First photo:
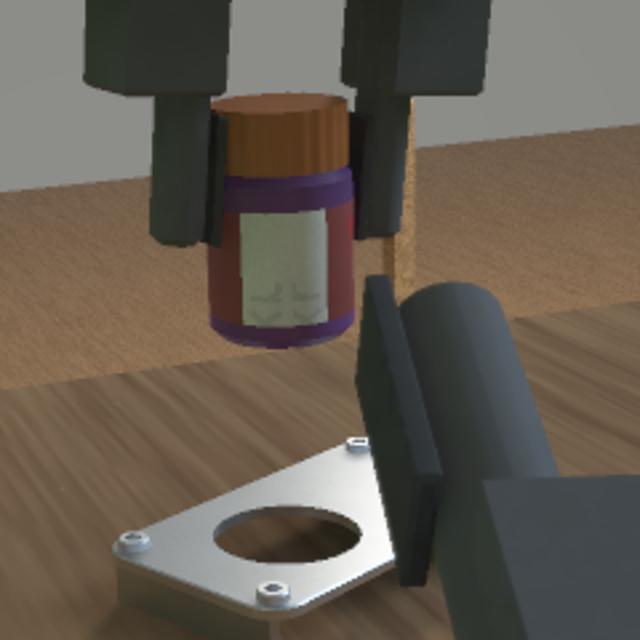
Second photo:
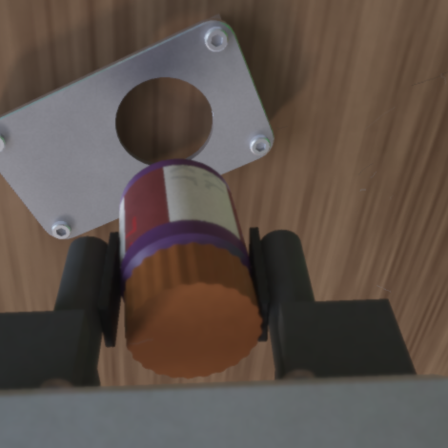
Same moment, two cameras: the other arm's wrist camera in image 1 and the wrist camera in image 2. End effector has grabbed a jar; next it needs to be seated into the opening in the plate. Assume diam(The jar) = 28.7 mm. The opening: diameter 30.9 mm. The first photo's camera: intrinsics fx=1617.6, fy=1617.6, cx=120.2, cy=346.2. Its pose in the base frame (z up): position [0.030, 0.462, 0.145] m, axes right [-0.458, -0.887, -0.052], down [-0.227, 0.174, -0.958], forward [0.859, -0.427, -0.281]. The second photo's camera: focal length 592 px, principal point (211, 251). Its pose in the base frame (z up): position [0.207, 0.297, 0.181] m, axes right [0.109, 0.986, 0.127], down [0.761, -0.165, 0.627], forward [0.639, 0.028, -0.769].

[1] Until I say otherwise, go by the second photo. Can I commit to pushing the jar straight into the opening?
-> Yes. It's lined up and straight, so guide it straight in.
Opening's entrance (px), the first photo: (287, 533)
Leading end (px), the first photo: (281, 331)
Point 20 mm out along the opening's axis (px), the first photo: (284, 442)
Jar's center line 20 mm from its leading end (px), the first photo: (279, 233)
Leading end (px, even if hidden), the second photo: (176, 203)
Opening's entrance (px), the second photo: (164, 124)
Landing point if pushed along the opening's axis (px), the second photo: (164, 125)
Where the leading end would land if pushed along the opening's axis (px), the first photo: (286, 533)
